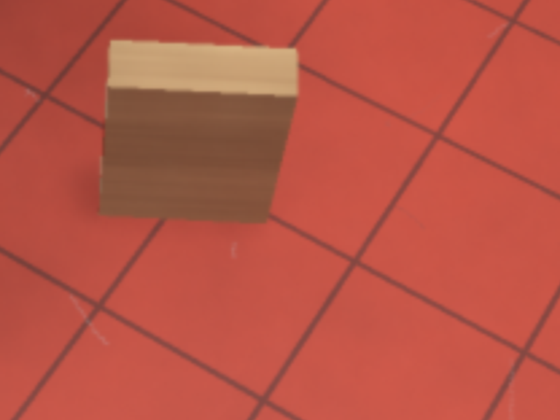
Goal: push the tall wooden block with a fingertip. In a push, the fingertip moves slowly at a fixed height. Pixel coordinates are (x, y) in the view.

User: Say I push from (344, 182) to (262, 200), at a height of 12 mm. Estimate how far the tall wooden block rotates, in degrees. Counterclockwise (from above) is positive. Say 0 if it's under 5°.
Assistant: -13

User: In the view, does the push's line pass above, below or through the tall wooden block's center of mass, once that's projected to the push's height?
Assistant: Below it

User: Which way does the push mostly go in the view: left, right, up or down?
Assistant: left
